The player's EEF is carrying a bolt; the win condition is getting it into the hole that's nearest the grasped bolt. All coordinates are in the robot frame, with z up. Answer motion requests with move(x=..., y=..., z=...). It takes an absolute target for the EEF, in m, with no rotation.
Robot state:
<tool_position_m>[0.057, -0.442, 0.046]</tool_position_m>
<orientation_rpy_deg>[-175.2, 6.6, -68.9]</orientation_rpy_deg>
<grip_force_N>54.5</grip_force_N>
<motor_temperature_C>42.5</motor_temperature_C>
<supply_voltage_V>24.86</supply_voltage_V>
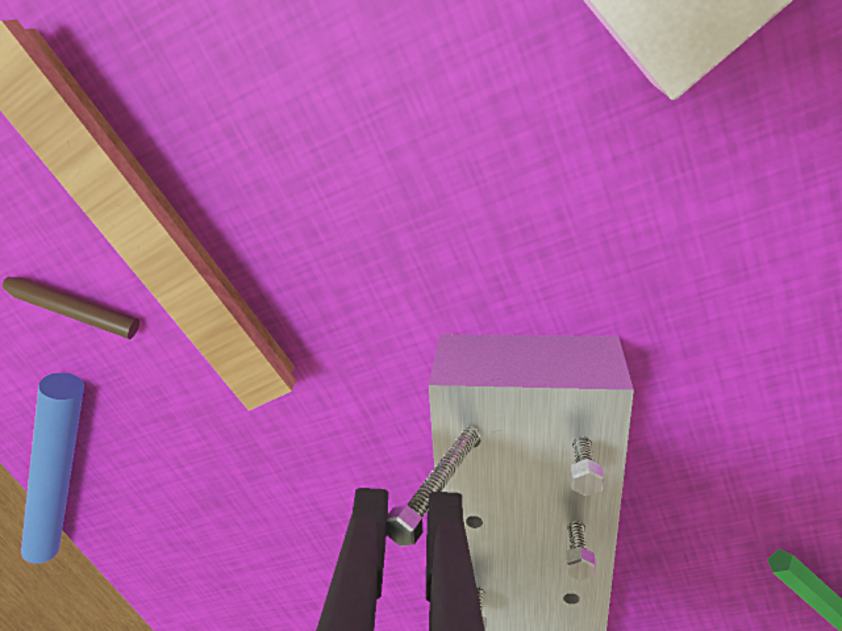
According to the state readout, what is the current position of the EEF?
[0.057, -0.442, 0.046]
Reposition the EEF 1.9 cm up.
move(x=0.057, y=-0.442, z=0.065)
